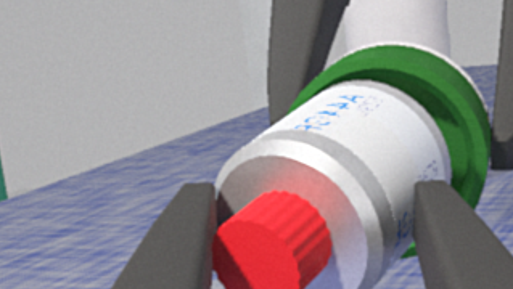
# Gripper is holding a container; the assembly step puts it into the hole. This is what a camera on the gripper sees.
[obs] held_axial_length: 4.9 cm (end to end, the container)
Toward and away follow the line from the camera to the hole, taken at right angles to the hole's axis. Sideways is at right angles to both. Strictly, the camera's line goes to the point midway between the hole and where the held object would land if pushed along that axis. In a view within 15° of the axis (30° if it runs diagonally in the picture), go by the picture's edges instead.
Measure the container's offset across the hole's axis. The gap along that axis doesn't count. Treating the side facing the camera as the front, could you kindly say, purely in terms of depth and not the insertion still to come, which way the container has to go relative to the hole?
Toward the back
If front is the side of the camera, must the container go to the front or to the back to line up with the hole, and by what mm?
To the back, 4.0 mm.
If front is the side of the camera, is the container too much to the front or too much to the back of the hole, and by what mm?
Too much to the front, 4.0 mm.
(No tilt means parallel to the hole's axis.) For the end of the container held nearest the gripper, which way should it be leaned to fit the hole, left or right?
right
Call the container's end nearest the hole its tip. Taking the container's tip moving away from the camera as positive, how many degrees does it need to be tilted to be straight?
14.0°
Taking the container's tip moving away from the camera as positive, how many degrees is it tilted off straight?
-14.0°
